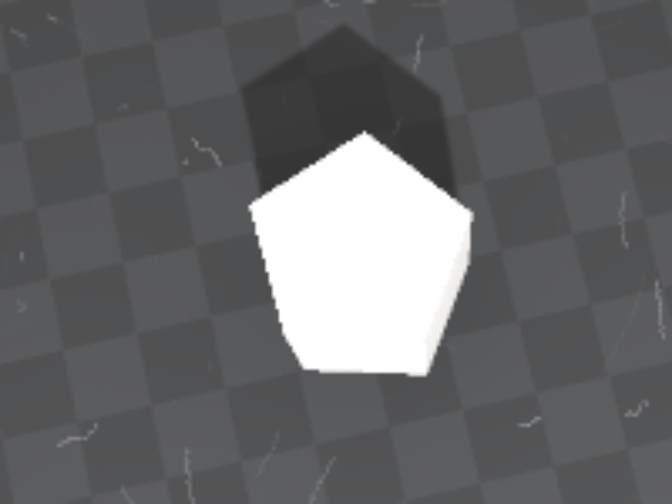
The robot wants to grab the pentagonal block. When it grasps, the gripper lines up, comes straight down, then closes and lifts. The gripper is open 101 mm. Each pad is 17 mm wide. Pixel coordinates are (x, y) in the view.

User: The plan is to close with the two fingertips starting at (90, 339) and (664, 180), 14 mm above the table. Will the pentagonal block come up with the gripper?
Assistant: Yes.
